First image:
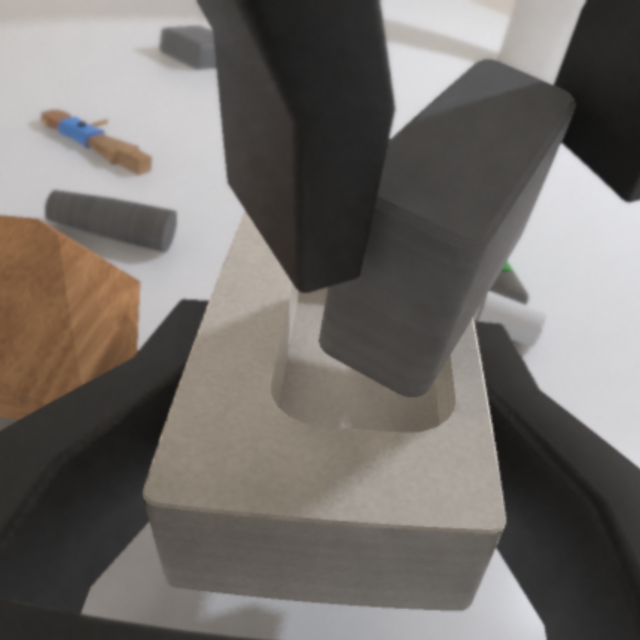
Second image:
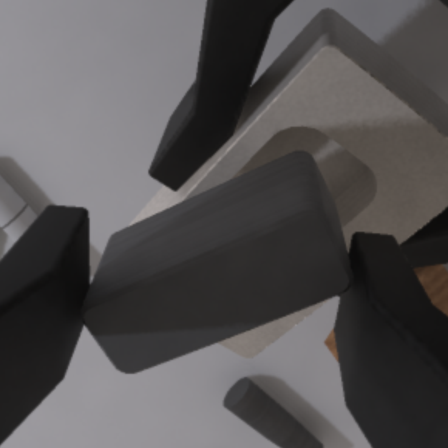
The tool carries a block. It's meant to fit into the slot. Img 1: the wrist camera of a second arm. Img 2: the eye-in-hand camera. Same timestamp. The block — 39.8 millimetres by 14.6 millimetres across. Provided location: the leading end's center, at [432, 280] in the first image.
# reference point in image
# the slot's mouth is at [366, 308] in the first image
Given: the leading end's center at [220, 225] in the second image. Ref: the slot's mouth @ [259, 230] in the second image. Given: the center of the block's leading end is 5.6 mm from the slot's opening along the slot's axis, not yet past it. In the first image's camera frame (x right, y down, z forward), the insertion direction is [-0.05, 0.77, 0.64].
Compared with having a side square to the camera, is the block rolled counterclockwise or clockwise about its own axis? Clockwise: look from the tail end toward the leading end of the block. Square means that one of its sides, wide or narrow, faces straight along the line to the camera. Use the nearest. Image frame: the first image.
clockwise

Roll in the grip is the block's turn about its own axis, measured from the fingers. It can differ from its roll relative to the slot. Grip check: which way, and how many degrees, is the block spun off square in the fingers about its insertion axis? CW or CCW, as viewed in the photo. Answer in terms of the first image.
CCW 31°

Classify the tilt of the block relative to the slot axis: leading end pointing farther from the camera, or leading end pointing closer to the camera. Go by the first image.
farther

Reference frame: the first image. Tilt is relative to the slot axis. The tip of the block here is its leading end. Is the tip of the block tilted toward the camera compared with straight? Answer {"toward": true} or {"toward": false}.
{"toward": false}

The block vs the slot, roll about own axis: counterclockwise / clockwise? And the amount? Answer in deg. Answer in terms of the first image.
clockwise, 26°
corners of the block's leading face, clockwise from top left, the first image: [444, 193], [519, 230], [414, 401], [318, 348]
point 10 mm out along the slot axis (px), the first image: [372, 246]
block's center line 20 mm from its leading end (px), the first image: [472, 161]
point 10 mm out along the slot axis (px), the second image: [255, 267]
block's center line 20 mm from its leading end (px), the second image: [214, 284]
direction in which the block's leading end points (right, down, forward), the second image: [0.09, -0.49, 0.87]
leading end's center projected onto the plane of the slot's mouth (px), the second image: [223, 205]
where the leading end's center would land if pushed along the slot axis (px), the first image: [427, 315]

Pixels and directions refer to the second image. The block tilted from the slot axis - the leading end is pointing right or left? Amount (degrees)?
left, 2°

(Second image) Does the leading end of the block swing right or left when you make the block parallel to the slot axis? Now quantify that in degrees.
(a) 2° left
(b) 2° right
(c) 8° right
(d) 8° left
b
